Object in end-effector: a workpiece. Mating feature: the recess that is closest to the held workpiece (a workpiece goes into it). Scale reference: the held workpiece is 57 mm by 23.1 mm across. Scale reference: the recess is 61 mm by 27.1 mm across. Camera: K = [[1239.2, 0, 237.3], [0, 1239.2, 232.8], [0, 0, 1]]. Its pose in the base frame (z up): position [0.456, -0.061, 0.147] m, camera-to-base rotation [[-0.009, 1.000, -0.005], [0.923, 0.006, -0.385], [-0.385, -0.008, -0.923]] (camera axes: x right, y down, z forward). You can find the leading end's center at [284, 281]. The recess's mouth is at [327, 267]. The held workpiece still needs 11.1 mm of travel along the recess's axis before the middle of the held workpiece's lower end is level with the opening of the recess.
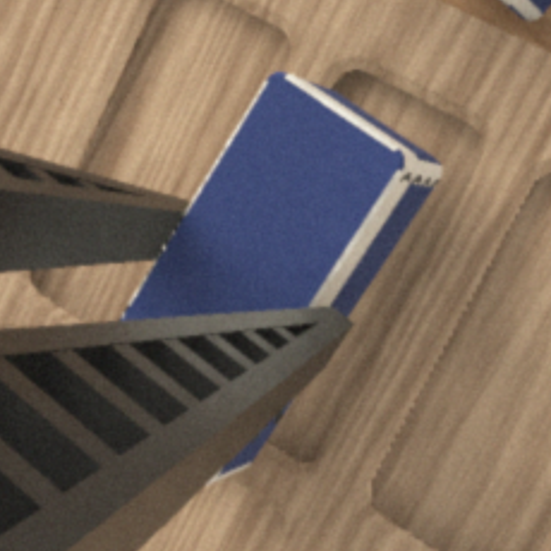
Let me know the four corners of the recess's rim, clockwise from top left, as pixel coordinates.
[343, 60], [492, 135], [312, 473], [178, 386]

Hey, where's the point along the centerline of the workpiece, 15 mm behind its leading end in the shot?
[247, 284]

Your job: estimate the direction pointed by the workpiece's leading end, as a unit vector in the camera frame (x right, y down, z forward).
[0.39, 0.01, 0.92]

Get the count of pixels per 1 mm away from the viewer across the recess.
5.9

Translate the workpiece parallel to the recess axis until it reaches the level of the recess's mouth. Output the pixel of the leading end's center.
[308, 279]

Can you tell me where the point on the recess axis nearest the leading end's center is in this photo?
[304, 268]

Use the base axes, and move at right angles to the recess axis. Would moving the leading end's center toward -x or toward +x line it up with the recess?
-x

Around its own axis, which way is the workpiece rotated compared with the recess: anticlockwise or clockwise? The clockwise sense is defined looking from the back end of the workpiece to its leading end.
Clockwise

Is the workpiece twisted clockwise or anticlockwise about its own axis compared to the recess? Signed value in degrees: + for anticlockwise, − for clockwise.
-6

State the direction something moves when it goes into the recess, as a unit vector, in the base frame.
[0.00, 0.00, -1.00]

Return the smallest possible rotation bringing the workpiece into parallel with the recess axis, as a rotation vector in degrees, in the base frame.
[0, 0, 0]

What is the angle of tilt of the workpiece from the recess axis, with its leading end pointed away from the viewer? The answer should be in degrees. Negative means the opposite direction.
0

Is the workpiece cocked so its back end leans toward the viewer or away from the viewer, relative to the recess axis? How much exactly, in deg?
0°

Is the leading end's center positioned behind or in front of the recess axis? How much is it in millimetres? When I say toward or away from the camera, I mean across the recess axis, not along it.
3 mm behind

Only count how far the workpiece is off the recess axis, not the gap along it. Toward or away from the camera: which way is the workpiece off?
Away from the camera
